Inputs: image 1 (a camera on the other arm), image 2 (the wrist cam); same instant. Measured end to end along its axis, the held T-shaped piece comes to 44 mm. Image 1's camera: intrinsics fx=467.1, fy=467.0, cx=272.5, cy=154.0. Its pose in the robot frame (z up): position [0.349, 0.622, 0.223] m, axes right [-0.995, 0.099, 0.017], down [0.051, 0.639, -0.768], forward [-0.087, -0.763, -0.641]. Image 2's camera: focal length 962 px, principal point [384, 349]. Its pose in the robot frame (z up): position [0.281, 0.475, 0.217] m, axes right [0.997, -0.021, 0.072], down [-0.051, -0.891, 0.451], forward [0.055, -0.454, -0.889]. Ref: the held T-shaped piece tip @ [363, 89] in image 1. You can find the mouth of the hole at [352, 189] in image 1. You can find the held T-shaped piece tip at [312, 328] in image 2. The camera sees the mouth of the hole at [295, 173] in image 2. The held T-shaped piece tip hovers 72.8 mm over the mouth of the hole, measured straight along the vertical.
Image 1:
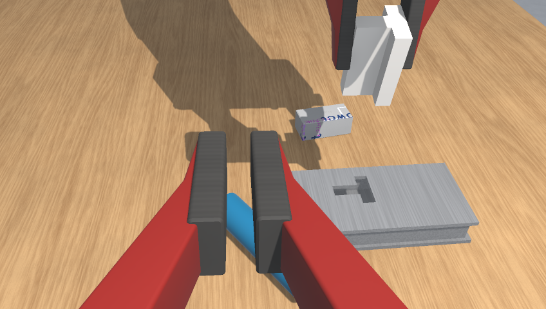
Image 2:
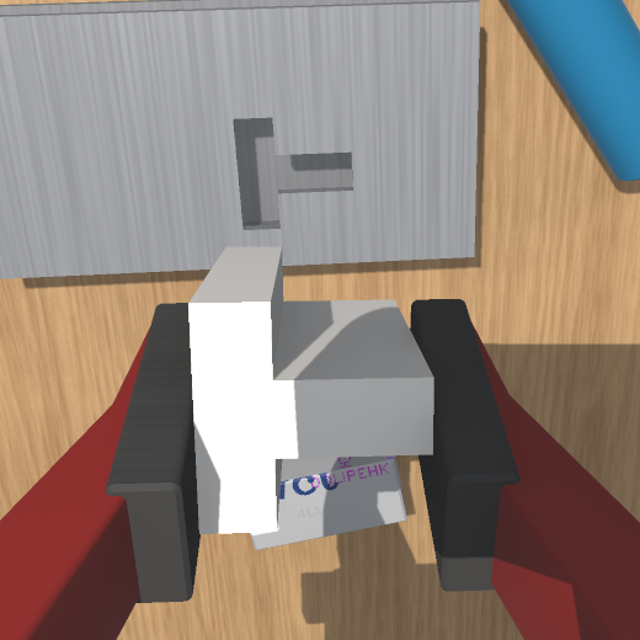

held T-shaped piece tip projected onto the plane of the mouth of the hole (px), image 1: [347, 188]
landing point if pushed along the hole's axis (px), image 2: [310, 179]
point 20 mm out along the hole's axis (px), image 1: [356, 165]
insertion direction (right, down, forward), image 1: [-0.02, 0.77, 0.64]
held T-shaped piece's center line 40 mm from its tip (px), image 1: [379, 28]
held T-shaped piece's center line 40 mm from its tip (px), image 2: [314, 407]
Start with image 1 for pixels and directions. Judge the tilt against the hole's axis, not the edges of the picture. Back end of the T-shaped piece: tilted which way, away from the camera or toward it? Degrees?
Toward the camera, 13°
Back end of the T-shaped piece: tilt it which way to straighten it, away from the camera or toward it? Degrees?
Away from the camera, 13°
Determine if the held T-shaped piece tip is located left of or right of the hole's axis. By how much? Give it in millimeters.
left, 3 mm
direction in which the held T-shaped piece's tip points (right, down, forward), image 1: [-0.03, 0.59, 0.81]
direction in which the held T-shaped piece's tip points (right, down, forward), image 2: [-0.08, -0.23, 0.97]
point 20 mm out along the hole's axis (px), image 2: [294, 204]
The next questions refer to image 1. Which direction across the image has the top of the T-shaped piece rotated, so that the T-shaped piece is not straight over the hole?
Right
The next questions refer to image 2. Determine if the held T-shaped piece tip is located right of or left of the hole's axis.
right
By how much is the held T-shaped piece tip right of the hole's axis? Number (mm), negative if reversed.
+3
